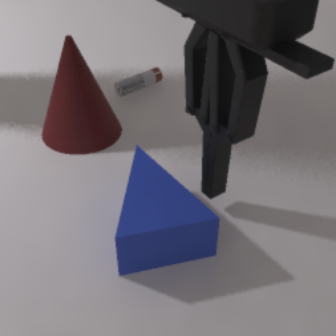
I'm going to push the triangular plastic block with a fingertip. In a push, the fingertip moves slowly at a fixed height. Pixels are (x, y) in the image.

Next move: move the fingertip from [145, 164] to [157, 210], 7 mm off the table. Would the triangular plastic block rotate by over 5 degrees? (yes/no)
yes
